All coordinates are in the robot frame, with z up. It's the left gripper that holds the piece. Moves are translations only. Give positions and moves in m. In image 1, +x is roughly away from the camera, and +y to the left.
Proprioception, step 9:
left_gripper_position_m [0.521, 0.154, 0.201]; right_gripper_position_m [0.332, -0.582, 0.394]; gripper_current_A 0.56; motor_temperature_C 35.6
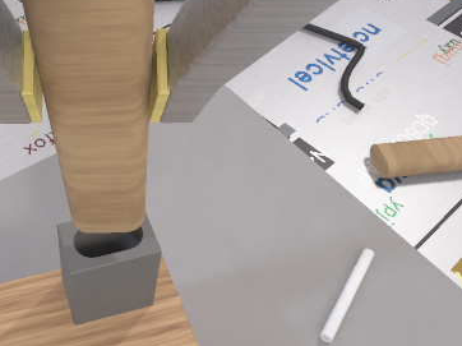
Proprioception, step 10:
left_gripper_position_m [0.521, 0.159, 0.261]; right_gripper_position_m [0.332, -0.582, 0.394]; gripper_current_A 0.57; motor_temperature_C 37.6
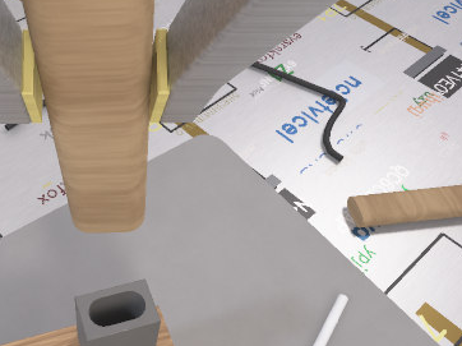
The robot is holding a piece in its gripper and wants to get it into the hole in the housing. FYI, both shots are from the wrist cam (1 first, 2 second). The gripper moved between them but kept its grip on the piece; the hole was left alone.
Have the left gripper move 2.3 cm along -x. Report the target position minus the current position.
[-0.023, 0.000, 0.000]
